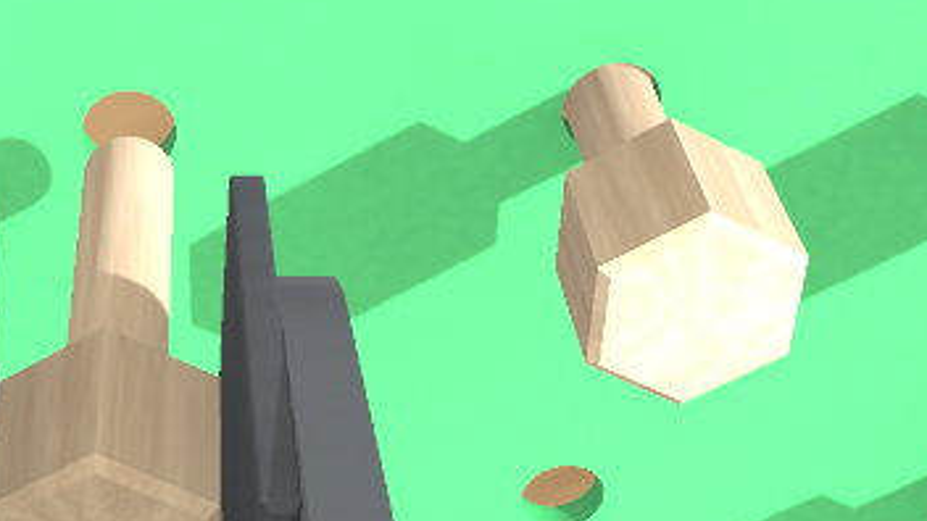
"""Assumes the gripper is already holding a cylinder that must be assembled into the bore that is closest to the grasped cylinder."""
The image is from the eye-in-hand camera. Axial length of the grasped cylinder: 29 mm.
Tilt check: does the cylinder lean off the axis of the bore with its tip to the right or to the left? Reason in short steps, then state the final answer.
Tip at [128, 176]
20 mm back along its center line: [112, 419]
If it were straight, that would be at [131, 420]
The difference has a component of 19.0 px to the left
At about 23.73 px/mm, that's 19.0 / 23.73 = 0.8 mm
Its back end leans asin(0.8 / 20) = 2° that way, so its tip points to the right
So: right
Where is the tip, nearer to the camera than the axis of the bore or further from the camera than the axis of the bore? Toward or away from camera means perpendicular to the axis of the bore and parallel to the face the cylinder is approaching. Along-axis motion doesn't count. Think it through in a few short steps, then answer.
Tip at [128, 176], bore at [128, 134]
Gap along the axis ≈ 6.7 mm
Pushed straight in, it lands at [127, 110]
Its miss has a component of 23.1 px nearer to the camera
Scale that way ≈ 16.92 px/mm
Offset = 23.1 / 16.92 = 1.4 mm
So: nearer
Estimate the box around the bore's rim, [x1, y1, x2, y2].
[80, 90, 176, 175]
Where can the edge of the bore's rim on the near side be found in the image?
[128, 90]
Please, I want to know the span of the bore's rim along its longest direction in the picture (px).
96 px
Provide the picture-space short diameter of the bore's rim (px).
85 px
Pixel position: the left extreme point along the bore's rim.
[80, 134]
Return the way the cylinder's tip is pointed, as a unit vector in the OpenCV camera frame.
[0.06, -0.66, 0.75]
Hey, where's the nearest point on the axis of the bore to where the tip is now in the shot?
[129, 200]
